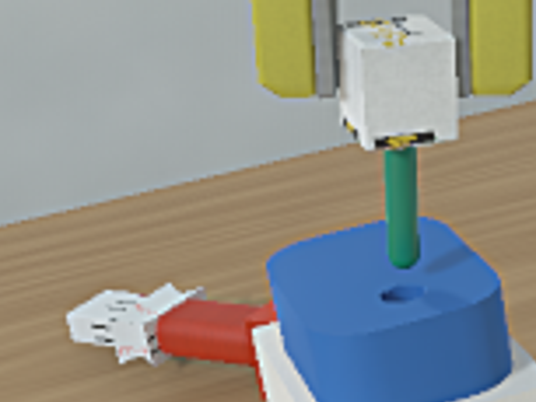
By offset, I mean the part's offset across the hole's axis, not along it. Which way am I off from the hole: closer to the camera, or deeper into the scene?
Deeper into the scene.

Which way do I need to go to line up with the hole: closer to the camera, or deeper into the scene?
Closer to the camera.

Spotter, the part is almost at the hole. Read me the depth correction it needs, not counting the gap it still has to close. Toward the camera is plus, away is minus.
+3.3 mm

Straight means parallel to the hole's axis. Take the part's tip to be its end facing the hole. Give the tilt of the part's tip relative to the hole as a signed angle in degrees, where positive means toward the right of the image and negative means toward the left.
-7°

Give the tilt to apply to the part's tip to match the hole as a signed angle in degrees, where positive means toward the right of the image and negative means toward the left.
+7°

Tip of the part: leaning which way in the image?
Left

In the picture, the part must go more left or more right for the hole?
More left

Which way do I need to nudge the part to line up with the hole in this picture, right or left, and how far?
Left, 0.8 mm

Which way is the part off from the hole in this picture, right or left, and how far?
Right, 0.8 mm
